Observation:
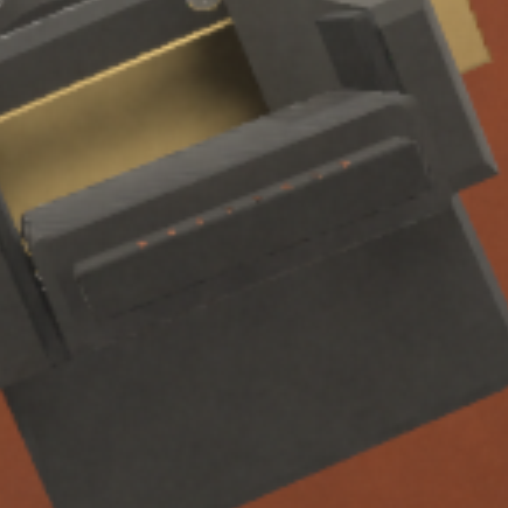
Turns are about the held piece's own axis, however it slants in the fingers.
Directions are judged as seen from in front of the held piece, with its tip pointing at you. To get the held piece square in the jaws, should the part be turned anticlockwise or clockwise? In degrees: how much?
Anticlockwise, 2°

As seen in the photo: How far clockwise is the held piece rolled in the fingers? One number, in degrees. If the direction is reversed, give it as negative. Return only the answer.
2

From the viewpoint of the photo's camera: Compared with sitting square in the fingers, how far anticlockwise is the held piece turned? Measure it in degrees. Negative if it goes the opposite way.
-2
